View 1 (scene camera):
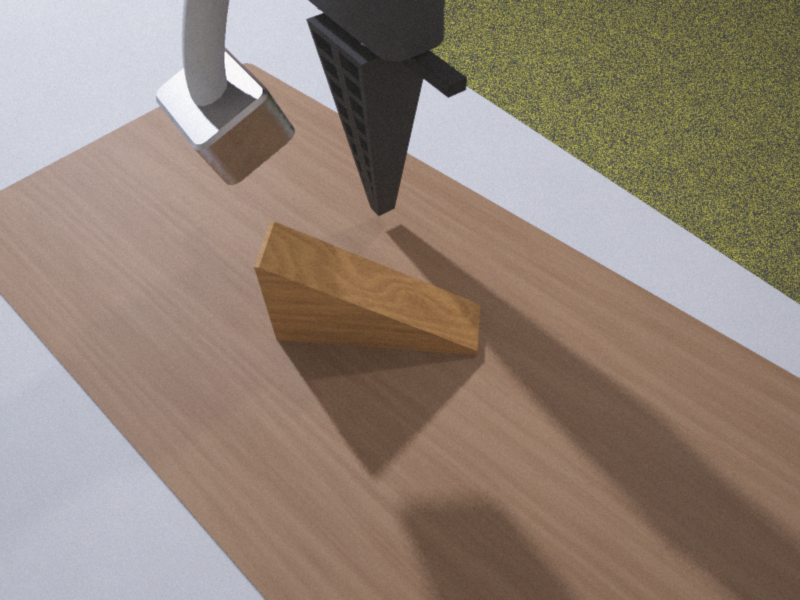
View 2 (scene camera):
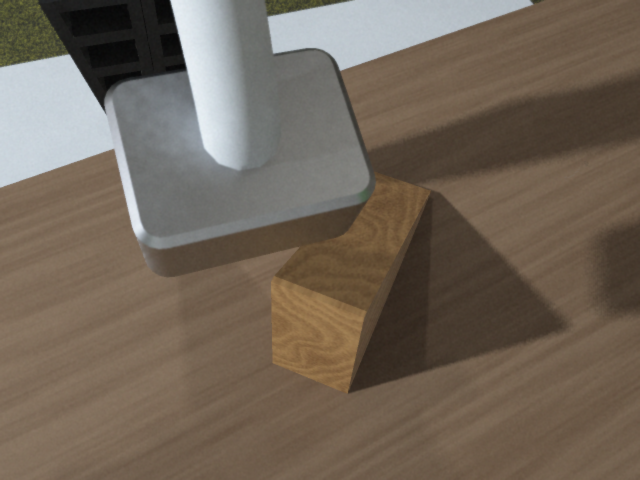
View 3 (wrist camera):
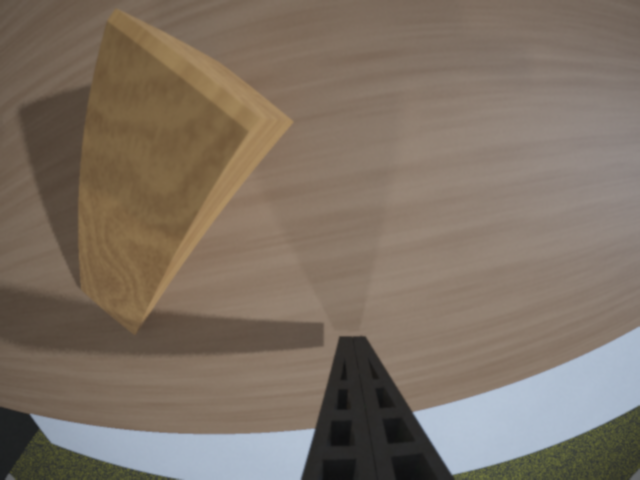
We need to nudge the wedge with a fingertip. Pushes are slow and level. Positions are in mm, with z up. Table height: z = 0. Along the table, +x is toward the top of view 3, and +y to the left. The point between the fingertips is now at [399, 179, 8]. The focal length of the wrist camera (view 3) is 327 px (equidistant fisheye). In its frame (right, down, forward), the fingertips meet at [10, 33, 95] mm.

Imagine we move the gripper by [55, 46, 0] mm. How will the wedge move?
It slides, and turns counterclockwise by about 25° (seen from above).
